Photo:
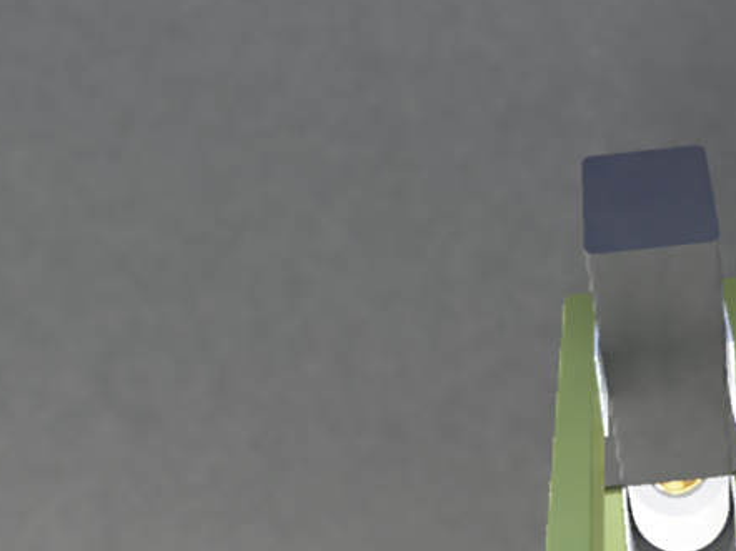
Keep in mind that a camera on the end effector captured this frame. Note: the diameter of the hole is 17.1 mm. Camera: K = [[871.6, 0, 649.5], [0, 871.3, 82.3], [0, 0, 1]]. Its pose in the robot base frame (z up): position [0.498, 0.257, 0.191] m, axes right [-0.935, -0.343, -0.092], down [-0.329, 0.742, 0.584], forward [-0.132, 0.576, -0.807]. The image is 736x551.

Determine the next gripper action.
It's lined up and straight, so guide it straight in.
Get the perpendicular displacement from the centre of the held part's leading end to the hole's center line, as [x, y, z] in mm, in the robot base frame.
[-0.2, -0.1, 0.0]
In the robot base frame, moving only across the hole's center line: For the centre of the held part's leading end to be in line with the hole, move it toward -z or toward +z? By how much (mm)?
0.0 mm
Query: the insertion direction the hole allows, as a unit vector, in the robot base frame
[-0.40, 0.91, -0.09]
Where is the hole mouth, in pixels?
(677, 466)
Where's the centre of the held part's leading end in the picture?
(676, 465)
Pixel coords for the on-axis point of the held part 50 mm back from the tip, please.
(665, 364)
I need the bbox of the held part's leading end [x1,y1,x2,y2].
[649, 439, 703, 492]
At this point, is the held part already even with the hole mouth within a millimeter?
yes
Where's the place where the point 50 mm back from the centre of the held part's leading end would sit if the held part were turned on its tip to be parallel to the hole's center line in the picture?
(666, 364)
